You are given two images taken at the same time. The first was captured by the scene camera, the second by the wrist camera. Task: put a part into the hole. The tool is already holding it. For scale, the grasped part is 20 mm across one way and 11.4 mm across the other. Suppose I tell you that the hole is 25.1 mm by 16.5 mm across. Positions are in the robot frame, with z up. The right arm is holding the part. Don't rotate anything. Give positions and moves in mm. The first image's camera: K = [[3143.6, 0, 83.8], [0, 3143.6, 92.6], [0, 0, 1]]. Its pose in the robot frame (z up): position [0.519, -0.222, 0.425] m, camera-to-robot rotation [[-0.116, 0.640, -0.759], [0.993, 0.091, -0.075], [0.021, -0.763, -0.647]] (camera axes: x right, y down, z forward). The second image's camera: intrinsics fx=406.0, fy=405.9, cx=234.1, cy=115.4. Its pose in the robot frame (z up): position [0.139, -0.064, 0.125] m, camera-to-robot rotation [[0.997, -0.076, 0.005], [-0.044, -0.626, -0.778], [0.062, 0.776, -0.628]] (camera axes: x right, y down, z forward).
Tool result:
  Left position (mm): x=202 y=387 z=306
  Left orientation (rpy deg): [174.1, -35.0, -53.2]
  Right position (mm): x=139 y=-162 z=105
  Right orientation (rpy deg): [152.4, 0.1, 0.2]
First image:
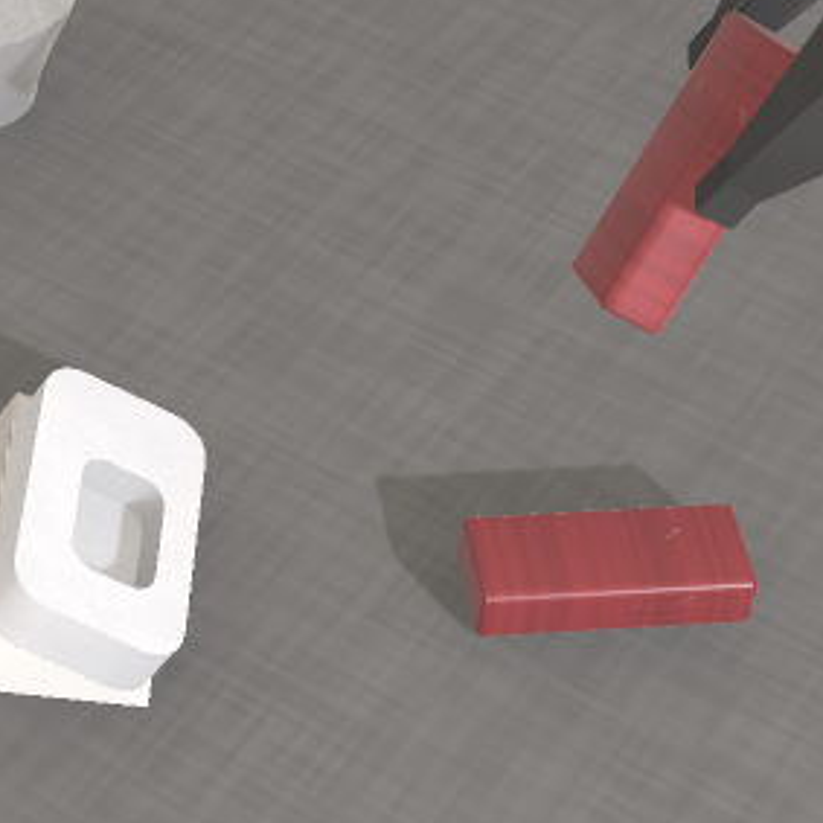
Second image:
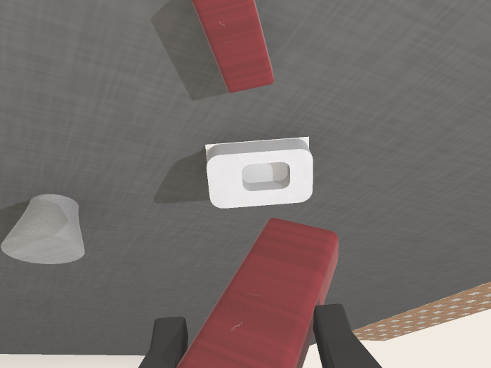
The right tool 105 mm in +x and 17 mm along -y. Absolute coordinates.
x=244 y=-179 z=105

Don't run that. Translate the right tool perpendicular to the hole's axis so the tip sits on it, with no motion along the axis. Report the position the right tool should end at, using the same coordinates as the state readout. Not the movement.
x=137 y=-195 z=122

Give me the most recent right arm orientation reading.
[152.4, 0.1, 0.2]
